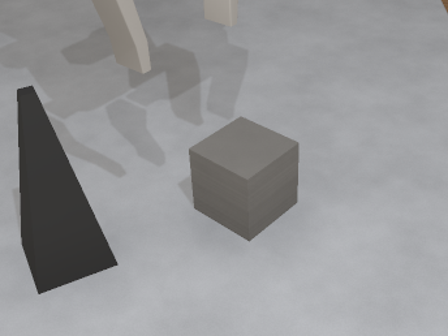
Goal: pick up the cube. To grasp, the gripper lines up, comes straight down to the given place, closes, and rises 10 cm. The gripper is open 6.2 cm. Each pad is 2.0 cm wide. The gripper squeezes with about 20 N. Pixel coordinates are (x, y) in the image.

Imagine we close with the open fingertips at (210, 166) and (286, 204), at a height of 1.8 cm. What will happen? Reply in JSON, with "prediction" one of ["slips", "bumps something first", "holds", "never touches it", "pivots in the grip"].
{"prediction": "holds"}
